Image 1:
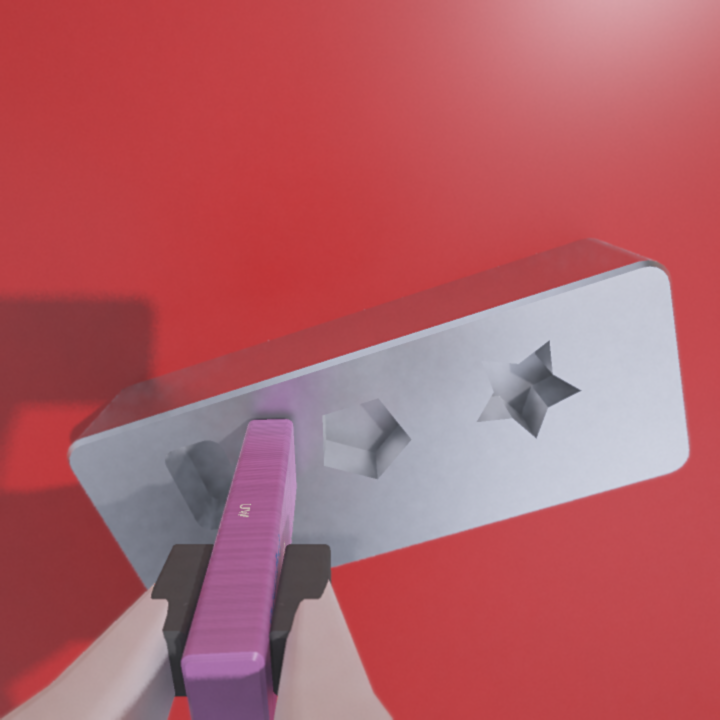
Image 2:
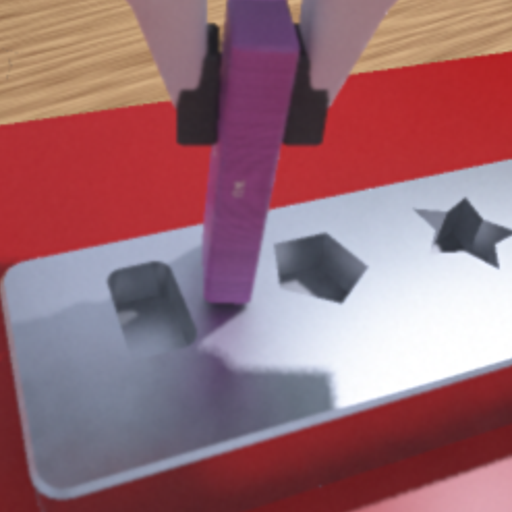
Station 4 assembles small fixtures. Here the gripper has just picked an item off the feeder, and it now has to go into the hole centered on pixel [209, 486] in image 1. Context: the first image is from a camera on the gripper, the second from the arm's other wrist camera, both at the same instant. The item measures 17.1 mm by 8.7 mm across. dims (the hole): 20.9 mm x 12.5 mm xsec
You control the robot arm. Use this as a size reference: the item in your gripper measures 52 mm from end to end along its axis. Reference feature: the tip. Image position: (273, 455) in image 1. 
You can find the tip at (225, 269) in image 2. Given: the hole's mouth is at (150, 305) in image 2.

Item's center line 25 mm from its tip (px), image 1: (257, 543)
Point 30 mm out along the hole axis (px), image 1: (163, 602)
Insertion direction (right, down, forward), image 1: [-0.03, -0.36, 0.93]
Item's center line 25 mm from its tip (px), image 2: (240, 166)
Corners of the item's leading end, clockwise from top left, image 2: (204, 238), (243, 239), (248, 303), (206, 301)
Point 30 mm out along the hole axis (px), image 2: (148, 178)
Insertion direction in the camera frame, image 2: [-0.03, 0.74, 0.67]
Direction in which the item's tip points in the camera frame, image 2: [-0.06, 0.73, 0.68]
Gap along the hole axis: 1.3 mm
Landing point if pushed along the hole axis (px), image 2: (225, 273)
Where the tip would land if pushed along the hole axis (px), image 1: (274, 452)

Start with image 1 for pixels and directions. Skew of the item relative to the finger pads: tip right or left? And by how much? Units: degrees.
3° left

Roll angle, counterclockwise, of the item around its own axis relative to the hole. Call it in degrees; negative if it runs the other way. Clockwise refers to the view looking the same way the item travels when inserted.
-18

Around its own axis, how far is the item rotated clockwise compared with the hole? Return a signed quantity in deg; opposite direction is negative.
18

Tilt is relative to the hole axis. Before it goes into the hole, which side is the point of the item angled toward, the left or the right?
It's angled toward the left.

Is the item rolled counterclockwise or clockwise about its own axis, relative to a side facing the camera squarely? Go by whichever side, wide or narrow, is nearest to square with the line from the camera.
Counterclockwise

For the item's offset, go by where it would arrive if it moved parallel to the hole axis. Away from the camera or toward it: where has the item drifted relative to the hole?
Toward it

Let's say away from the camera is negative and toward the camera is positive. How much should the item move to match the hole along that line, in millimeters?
-12.2 mm

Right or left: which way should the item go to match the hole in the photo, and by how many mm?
Left, 10.3 mm

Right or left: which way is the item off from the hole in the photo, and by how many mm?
Right, 10.3 mm

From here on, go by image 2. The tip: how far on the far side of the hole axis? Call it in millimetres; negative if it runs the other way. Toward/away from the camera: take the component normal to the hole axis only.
8.6

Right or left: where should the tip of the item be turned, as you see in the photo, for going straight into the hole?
right

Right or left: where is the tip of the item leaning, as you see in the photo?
left
